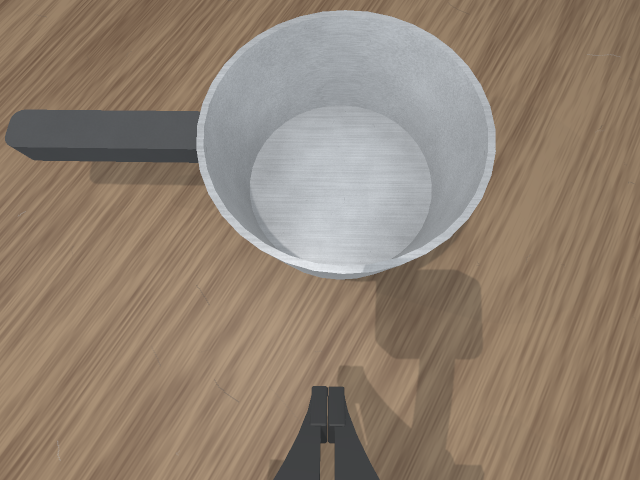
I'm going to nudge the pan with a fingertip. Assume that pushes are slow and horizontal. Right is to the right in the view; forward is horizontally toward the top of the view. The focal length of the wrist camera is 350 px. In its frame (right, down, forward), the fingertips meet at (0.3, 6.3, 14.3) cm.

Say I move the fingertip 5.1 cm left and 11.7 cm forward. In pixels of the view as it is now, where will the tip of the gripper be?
(225, 142)

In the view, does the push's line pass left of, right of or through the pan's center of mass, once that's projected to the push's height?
Left of it

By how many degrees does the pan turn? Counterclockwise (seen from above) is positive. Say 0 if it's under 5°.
-33
